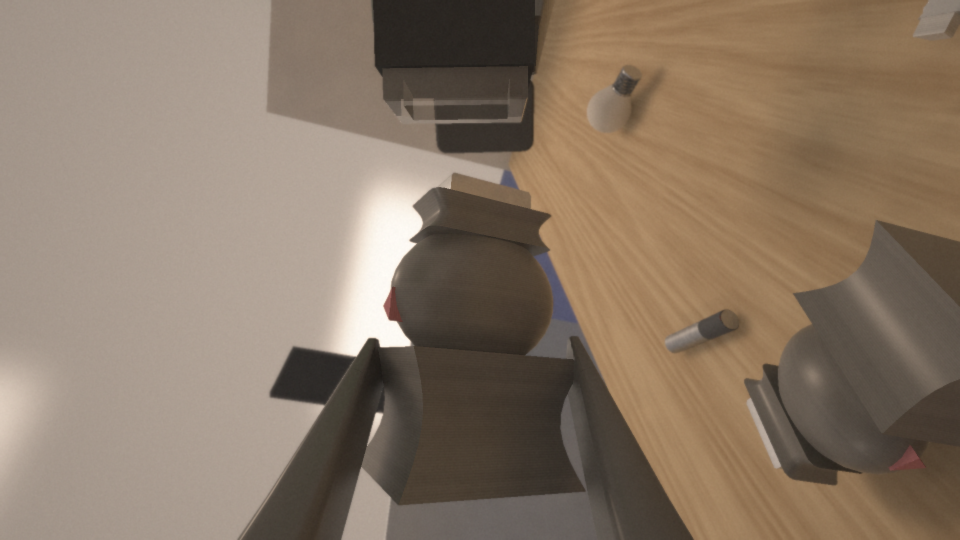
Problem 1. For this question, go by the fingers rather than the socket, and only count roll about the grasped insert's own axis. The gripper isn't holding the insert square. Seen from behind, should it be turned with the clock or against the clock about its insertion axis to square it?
It should be turned against the clock.

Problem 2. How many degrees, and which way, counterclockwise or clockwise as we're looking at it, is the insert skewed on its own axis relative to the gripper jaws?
28 degrees clockwise

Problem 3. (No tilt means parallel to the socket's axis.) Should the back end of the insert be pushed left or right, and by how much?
Right, 4°

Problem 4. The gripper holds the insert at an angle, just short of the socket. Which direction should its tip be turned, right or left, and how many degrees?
Left, 4 degrees

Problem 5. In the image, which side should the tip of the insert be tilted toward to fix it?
Left

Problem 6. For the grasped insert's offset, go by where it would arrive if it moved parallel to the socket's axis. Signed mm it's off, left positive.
-6.7 mm

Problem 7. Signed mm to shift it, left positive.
6.7 mm

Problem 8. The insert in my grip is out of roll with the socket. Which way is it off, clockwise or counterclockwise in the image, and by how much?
Clockwise, by 28°.

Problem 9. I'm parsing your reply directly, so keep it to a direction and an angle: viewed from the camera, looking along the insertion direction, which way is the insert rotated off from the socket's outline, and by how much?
clockwise 28°

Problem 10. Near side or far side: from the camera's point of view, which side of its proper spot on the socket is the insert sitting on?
Far side

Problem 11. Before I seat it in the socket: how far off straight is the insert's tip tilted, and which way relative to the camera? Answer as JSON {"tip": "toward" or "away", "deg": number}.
{"tip": "away", "deg": 16}

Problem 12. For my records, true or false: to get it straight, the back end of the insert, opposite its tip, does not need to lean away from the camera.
False
